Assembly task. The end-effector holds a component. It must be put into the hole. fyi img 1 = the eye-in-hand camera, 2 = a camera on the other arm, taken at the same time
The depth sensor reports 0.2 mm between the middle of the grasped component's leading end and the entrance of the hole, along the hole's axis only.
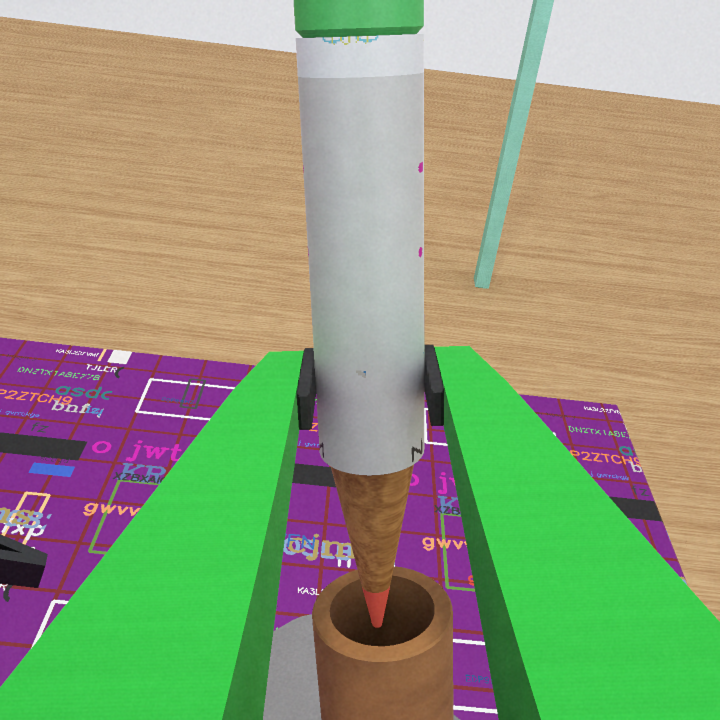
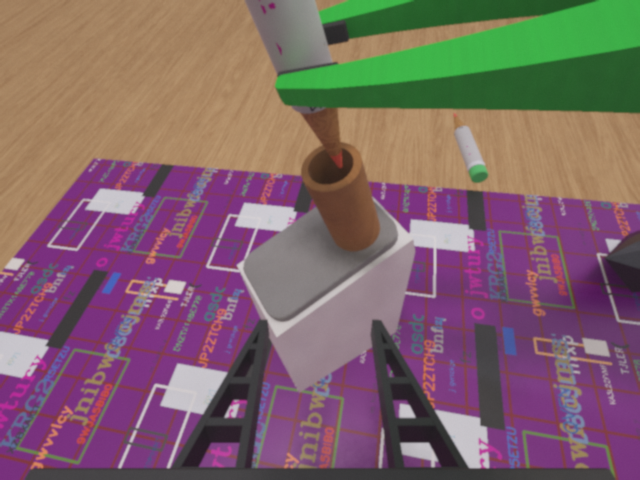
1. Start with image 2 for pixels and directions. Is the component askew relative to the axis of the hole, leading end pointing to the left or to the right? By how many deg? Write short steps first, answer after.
Leading end at (340, 166)
50 mm back along its center line: (303, 65)
If it were straight, that would be at (304, 66)
The difference has a component of 0.2 px to the left
At about 3.13 px/mm, that's 0.2 / 3.13 = 0.1 mm
Its back end leans asin(0.1 / 50) = 0° that way
Answer: 0 deg
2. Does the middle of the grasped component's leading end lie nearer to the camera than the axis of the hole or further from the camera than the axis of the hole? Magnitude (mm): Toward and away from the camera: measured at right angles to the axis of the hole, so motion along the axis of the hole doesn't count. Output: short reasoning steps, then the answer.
Image 2: leading end at (340, 166), hole at (330, 165)
Image 1: leading end at (377, 624), hole at (382, 608)
Let g be the gap along the axis, d the offset away from image 2's camera, and s the offset to the right in image 2
s ≈ 3.9 mm
In image 2 it looks -2.0 mm out along the axis: 0.68 g + 0.73 d - 0.01 s = -2.0
In image 1 it looks -1.1 mm across the axis (right is positive): 0.93 d + 0.38 s = -1.1
Solving: g = 0.1 mm, d = -2.8 mm
Answer: Nearer, 2.8 mm
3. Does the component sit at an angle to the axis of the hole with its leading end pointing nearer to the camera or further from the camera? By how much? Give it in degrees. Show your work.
If it were straight, the component would be seen about 42° from end-on
It's seen about 43° from end-on
Its back end leans 43 - 42 = 1° further from the camera, so its leading end points nearer to the camera
Answer: Nearer, 1 deg
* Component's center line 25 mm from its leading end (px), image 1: (373, 513)
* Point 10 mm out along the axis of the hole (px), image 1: (380, 567)
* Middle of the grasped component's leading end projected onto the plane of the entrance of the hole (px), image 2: (340, 166)
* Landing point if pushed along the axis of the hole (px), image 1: (377, 625)
